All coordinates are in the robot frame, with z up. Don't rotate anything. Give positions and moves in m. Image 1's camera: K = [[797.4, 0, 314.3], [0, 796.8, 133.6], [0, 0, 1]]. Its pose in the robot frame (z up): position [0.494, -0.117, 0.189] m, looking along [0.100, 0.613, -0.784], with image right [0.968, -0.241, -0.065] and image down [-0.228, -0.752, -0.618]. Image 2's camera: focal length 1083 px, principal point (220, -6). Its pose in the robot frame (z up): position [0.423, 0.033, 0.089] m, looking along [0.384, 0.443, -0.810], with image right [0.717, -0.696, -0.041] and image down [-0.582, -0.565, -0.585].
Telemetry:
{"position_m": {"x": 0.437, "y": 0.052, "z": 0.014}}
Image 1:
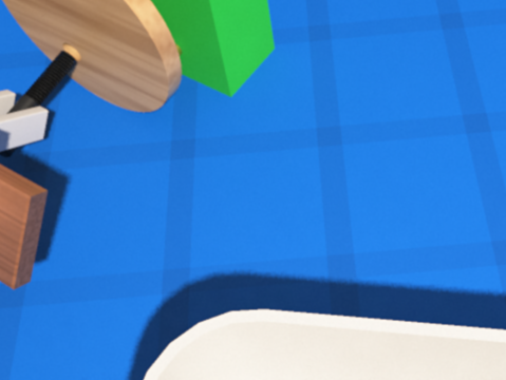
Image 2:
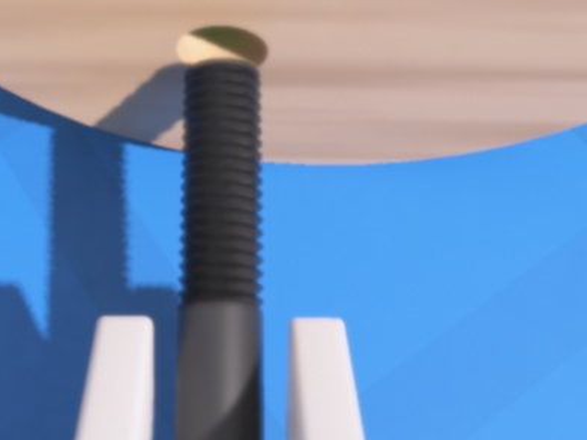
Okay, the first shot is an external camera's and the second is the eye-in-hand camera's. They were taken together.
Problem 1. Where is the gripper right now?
{"x": 0.437, "y": 0.052, "z": 0.014}
